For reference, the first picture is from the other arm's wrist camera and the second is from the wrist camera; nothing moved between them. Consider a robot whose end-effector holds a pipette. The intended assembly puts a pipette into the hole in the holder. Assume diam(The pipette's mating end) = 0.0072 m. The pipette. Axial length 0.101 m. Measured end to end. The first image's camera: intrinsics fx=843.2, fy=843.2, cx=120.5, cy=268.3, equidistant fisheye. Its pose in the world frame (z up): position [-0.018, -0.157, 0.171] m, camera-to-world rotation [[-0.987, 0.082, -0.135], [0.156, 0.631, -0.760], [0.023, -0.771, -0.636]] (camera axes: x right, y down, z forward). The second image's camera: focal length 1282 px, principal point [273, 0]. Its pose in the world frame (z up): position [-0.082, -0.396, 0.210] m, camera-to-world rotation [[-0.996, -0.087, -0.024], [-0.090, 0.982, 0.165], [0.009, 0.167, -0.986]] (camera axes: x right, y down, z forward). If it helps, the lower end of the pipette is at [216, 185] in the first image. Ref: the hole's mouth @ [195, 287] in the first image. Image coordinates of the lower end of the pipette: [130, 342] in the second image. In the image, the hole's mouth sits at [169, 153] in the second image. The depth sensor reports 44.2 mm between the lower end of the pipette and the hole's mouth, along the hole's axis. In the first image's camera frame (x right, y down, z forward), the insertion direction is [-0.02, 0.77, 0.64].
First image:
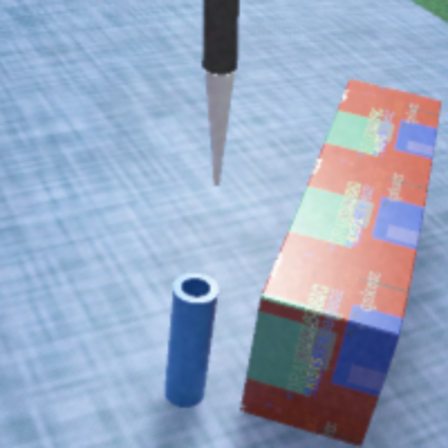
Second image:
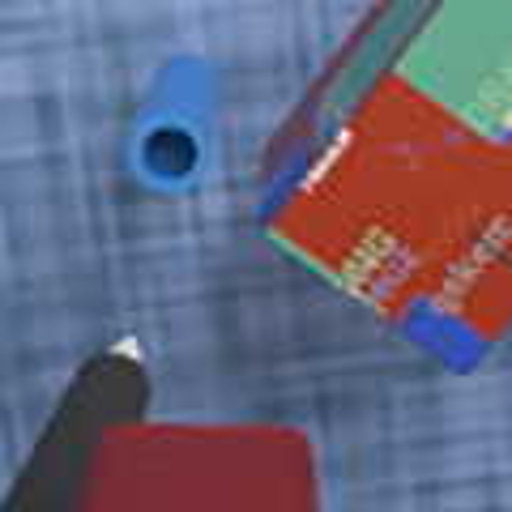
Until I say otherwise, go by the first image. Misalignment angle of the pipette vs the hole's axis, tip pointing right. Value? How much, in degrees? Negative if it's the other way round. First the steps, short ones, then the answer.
Tip at [216, 185]
30 mm back along its center line: [219, 66]
If it were straight, that would be at [227, 77]
The difference has a component of 8.6 px left
At about 4.27 px/mm, that's 8.6 / 4.27 = 2.0 mm
Its back end leans asin(2.0 / 30) = 4° that way, so its tip points right
Final answer: 4

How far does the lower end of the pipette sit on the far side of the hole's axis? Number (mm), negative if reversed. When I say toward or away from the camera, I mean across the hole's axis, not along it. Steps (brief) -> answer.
The first image: tip at [216, 185], hole at [195, 287]
The second image: tip at [130, 342], hole at [169, 153]
Let g be the gap along the axis, d the offset away from the first image's camera, and s the offset to the right in the first image
s ≈ 2.6 mm
In the first image it looks 25.9 mm out along the axis: 0.76 g + 0.65 d = 25.9
In the second image it looks 24.5 mm out along the axis: 0.29 g - 0.95 d + 0.14 s = 24.5
Solving: g = 44.3 mm, d = -11.9 mm
Final answer: -11.9

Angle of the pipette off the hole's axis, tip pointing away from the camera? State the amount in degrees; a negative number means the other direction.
-14

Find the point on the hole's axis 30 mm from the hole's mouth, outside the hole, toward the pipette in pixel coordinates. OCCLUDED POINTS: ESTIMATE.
[204, 203]

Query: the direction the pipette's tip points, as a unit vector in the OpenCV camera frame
[0.01, 0.91, 0.42]

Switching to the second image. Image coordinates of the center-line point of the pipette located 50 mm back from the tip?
[91, 441]

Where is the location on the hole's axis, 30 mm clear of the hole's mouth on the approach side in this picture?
[154, 215]

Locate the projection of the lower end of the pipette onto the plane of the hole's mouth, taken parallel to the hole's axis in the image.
[157, 225]

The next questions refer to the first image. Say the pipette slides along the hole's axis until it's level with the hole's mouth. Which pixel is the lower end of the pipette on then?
[201, 315]
